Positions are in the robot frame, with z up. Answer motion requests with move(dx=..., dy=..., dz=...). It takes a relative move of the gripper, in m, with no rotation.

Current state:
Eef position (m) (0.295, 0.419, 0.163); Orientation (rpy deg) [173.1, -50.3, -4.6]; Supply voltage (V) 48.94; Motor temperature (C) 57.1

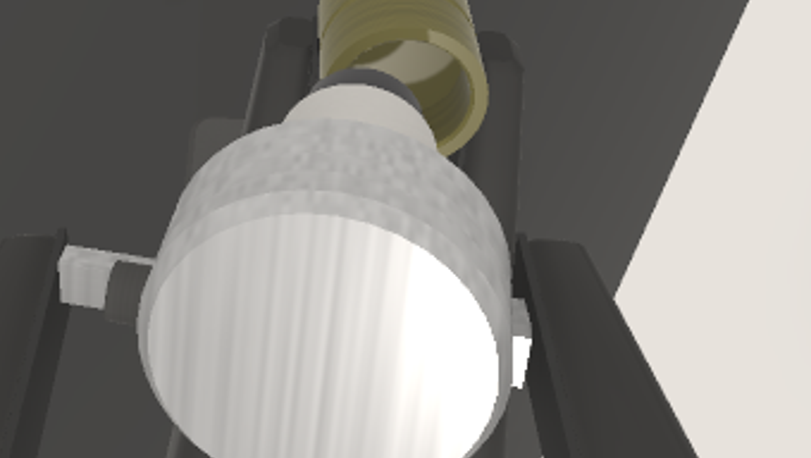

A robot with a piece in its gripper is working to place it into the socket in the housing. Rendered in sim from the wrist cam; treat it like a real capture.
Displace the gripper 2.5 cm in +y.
move(dx=0.000, dy=0.025, dz=0.000)
